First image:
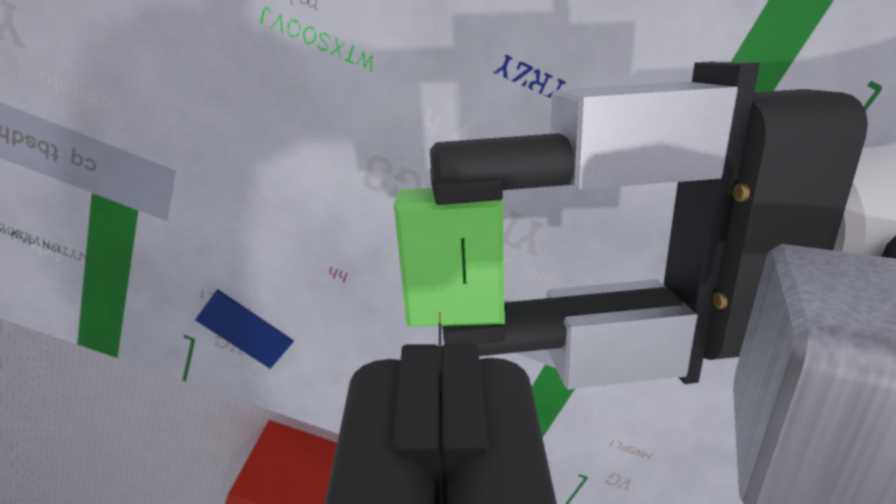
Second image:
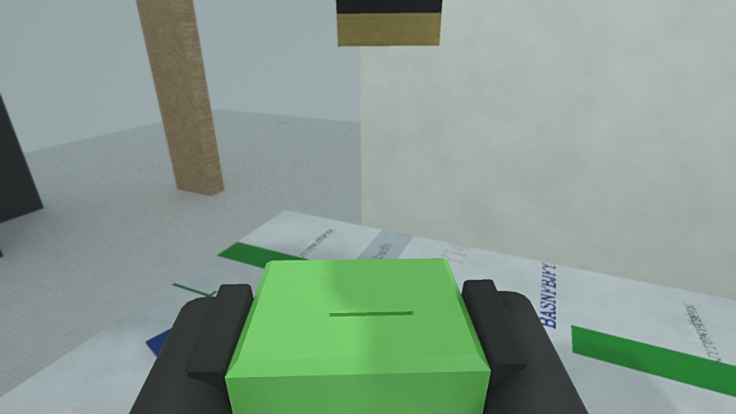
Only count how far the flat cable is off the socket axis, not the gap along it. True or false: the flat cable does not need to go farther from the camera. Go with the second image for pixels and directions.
True
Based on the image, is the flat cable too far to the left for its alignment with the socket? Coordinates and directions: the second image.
No
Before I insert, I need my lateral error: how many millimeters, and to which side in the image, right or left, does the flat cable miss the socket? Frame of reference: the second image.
2 mm, right
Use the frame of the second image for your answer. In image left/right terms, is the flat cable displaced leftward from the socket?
No
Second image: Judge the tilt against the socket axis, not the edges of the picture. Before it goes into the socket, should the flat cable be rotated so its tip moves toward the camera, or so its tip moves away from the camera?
It should be rotated so its tip moves toward the camera.
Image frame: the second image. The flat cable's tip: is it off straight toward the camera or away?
Away, by 3°.
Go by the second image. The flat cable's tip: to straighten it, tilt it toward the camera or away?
Toward, by 3°.
